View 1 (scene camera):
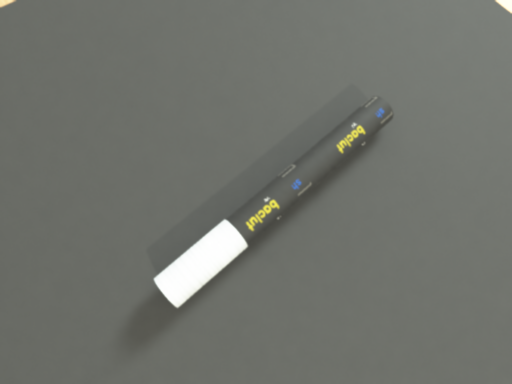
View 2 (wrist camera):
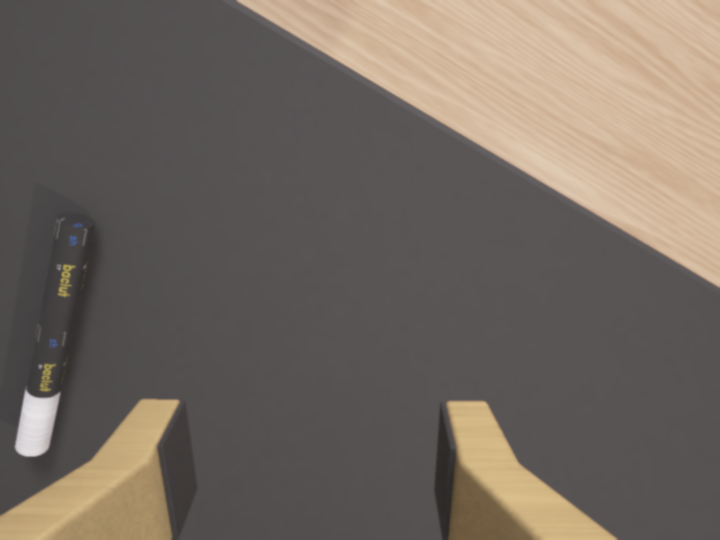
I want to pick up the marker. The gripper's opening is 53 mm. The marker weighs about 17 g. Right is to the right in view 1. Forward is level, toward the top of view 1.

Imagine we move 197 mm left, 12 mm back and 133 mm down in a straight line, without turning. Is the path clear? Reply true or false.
true
